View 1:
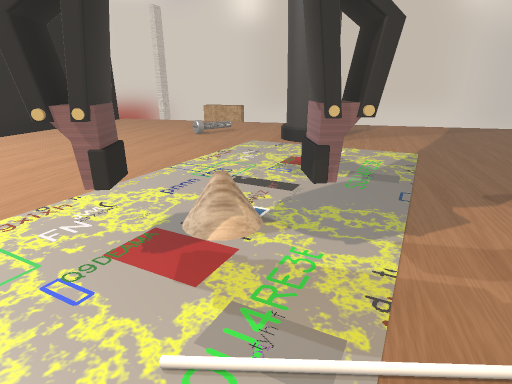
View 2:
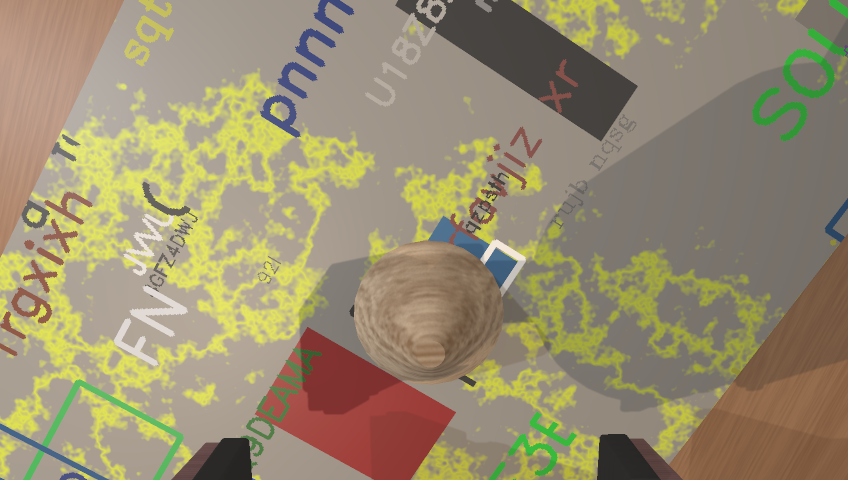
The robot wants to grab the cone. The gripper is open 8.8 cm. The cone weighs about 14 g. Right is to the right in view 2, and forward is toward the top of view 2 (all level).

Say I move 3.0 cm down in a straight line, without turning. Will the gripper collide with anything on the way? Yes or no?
No
